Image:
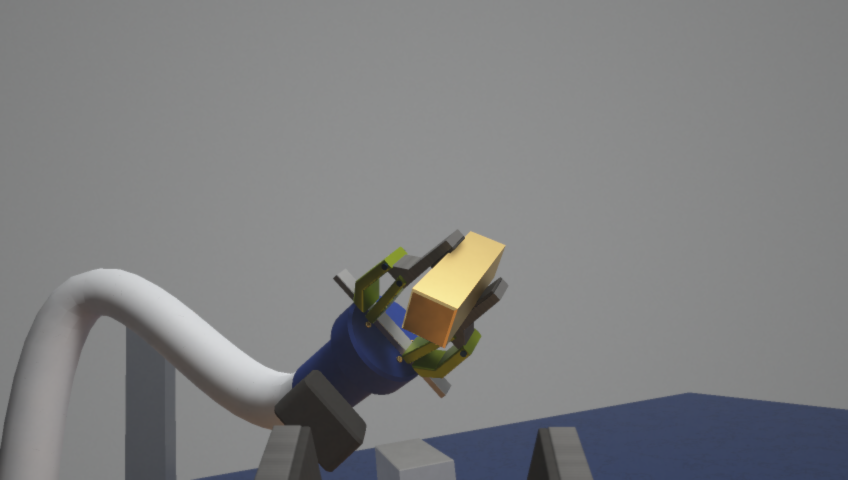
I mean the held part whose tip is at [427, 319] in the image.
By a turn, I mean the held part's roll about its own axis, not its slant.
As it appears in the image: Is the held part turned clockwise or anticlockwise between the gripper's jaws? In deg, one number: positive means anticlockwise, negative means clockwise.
29
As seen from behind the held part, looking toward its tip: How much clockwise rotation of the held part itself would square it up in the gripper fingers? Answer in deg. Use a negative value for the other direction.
-29
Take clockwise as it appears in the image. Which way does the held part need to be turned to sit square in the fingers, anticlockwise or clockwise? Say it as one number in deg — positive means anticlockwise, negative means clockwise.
-29
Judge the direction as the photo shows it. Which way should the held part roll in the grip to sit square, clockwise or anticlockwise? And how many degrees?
clockwise, 29°
